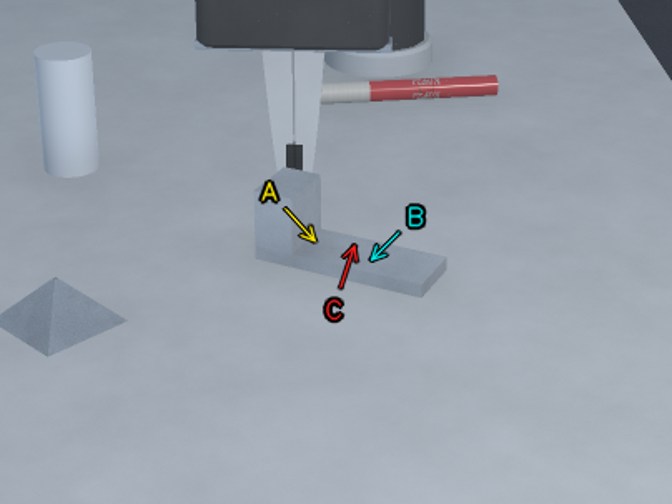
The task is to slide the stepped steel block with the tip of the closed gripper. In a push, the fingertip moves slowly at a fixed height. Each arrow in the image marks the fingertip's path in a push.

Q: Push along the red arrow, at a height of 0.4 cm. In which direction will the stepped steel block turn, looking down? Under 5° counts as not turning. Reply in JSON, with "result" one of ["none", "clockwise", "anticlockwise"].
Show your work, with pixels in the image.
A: The push goes from (340, 287) to (354, 246).
In the image, it goes mostly up.
The center of mass is at (319, 234). Projected to the push's height, it's at (319, 250).
The push's line passes right of the center of mass.
Pushing up, right of the center of mass, turns it counterclockwise.
Answer: {"result": "anticlockwise"}
